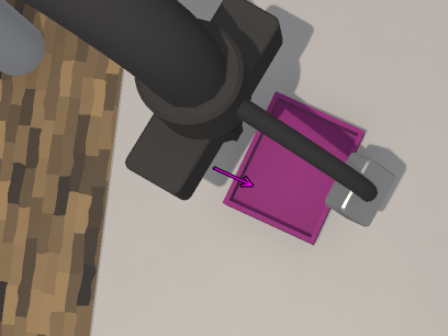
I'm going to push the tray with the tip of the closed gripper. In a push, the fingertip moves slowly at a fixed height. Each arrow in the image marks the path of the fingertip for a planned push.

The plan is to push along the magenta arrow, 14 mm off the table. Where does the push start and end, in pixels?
From (214, 168) to (251, 185)

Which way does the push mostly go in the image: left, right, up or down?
right

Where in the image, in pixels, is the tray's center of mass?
(294, 168)

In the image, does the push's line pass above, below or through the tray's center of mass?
Below it

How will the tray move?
It slides, and turns counterclockwise by about 15° (seen from above).
